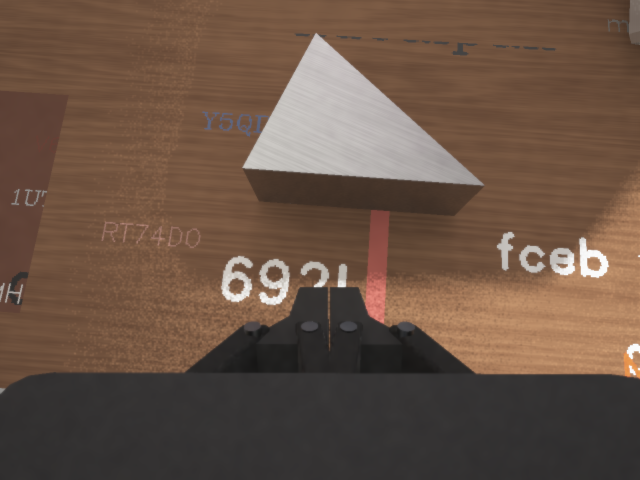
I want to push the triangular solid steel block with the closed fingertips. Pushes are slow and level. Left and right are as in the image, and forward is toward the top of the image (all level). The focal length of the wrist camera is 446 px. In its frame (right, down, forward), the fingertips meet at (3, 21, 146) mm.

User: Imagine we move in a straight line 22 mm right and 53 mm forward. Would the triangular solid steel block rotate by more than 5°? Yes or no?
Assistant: Yes

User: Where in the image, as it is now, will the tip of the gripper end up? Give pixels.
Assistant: (391, 149)

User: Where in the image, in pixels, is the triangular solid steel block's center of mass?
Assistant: (344, 148)

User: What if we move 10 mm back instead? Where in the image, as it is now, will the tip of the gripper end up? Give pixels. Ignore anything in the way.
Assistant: (329, 333)

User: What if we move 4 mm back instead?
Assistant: (329, 313)

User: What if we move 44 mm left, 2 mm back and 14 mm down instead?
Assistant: (206, 310)
